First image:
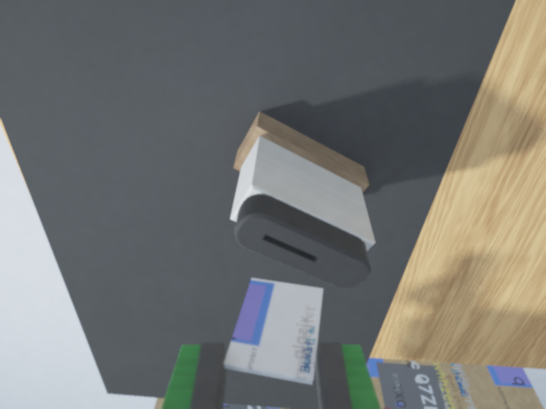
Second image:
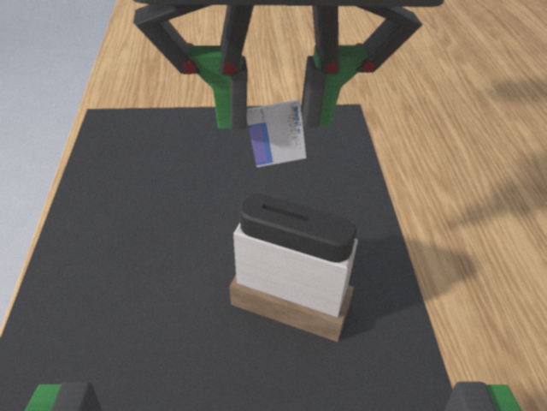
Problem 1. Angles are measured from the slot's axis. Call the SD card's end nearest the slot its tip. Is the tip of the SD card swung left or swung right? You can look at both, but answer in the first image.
It's swung right.
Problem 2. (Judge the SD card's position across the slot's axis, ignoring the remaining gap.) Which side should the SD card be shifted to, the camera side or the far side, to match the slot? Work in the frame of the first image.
The far side, 9 mm.
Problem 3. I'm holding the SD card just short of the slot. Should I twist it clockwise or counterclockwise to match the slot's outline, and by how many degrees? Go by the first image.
Clockwise, 28 degrees.
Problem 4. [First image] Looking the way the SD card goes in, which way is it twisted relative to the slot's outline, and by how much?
Counterclockwise, 28°
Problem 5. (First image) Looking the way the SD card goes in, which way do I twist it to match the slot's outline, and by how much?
Clockwise, 28°
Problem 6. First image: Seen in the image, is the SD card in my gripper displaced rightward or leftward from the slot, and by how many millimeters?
Leftward, 1 mm
